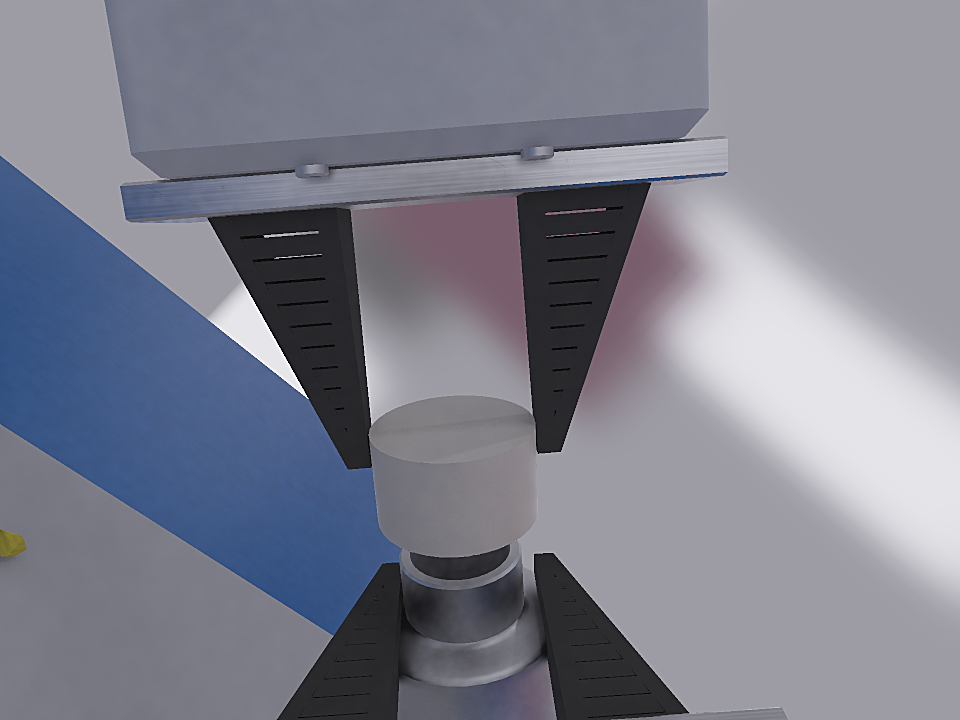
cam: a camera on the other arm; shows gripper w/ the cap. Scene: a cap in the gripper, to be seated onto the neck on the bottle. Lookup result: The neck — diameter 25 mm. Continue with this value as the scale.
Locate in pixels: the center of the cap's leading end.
(458, 511)
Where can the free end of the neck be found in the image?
(460, 549)
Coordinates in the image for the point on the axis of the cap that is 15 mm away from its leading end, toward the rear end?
(453, 439)
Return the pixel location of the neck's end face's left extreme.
(401, 554)
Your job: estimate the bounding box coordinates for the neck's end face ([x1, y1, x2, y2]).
[401, 517, 518, 585]
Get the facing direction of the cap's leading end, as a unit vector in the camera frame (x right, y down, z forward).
[0.05, 0.95, 0.31]
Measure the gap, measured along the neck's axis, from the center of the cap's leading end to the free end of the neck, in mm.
12 mm
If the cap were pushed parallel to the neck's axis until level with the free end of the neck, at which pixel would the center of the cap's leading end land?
(462, 564)
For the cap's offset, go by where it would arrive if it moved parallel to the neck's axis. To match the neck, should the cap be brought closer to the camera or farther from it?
Farther
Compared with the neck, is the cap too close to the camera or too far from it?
Too close
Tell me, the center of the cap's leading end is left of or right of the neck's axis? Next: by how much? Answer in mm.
0 mm
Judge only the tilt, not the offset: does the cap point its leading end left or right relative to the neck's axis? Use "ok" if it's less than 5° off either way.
ok
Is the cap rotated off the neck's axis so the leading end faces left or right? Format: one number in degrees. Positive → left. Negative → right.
1
